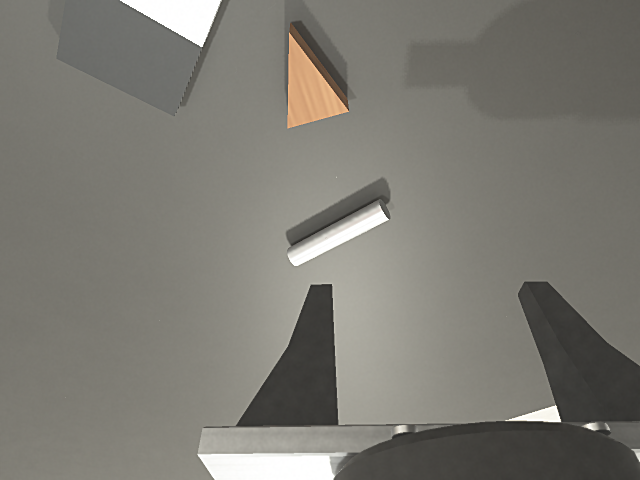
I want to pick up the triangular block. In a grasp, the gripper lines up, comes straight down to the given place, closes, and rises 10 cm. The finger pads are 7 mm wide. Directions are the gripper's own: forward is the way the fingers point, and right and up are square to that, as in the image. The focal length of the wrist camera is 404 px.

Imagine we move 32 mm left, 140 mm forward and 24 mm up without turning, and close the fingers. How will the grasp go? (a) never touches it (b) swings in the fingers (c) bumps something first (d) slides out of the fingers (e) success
e

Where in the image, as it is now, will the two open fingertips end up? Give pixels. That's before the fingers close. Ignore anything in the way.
(261, 39) and (374, 37)

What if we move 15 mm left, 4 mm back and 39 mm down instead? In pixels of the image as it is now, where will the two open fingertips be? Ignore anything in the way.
(291, 365) and (448, 363)

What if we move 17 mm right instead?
(389, 289) and (578, 286)

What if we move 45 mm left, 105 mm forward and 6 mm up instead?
(230, 106) and (350, 104)

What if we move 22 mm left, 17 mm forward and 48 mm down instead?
(277, 329) and (413, 327)

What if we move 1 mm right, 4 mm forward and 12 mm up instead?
(336, 253) and (535, 250)

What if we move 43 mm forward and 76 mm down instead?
(327, 315) and (439, 314)

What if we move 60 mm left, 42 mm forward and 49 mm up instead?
(123, 73) and (320, 70)

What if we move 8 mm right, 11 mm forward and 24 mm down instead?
(351, 304) and (508, 302)
